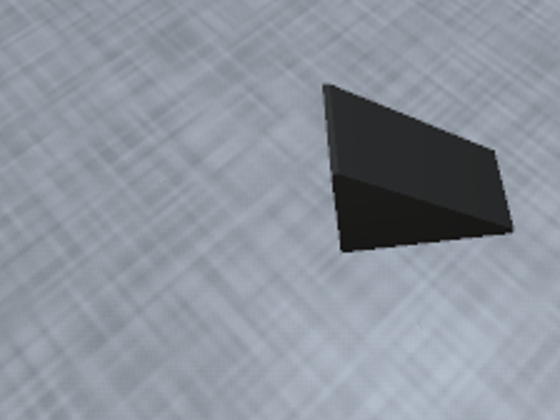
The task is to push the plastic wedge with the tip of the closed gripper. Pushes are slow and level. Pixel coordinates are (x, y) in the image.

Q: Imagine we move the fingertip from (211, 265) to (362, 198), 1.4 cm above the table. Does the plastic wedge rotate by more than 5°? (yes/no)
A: no
